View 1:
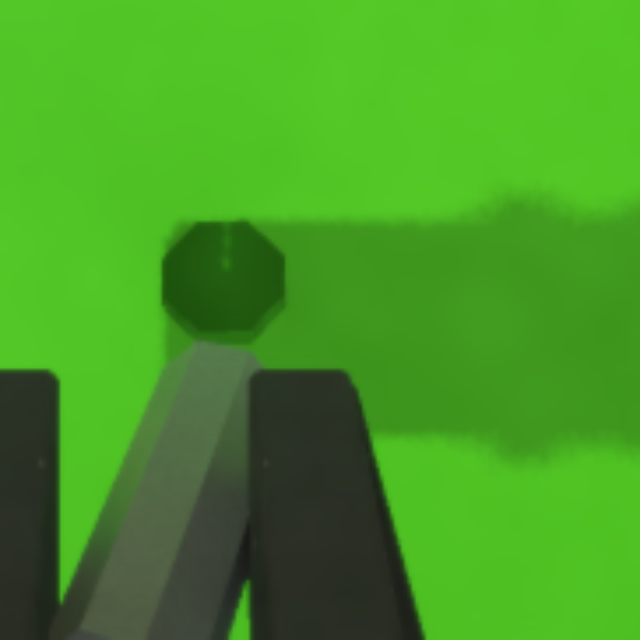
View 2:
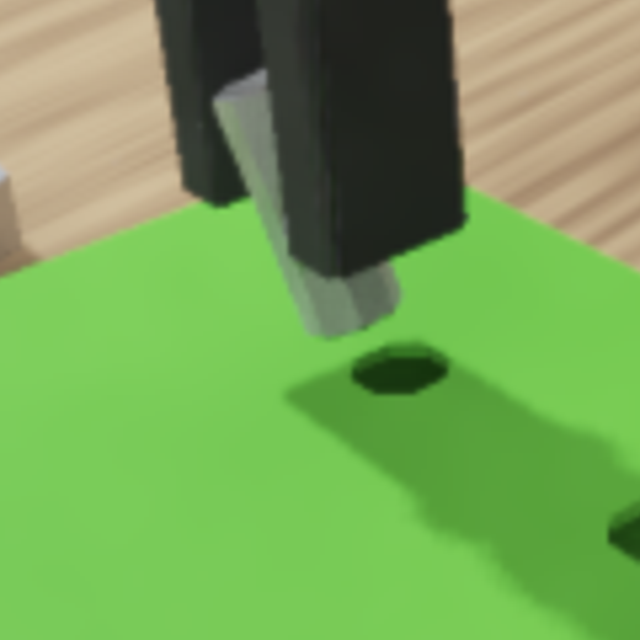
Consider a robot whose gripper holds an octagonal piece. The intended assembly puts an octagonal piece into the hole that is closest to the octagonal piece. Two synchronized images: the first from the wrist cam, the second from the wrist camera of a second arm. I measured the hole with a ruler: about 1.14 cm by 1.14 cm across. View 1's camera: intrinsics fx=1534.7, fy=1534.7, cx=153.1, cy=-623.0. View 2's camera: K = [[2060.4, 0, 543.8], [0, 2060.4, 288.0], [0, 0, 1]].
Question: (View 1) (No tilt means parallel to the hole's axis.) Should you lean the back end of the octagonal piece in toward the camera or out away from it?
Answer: toward
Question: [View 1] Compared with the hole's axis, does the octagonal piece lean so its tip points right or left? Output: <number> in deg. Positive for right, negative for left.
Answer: +19
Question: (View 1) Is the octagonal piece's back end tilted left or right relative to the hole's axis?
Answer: Left
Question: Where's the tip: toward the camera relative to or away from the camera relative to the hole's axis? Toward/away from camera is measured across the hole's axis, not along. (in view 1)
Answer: Away
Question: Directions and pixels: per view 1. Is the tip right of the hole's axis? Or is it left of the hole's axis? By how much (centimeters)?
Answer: Left, 0.1 cm
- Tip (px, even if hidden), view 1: (226, 400)
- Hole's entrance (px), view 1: (223, 282)
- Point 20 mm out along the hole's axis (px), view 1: (235, 431)
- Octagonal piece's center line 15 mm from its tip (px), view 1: (174, 542)
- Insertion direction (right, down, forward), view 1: [0.00, 0.00, 1.00]
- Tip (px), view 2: (357, 319)
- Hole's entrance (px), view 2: (400, 368)
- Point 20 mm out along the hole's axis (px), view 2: (385, 217)
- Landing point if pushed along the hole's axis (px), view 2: (364, 383)
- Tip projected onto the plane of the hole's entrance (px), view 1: (222, 338)
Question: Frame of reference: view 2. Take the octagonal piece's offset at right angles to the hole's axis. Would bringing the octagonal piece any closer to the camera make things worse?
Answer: Yes
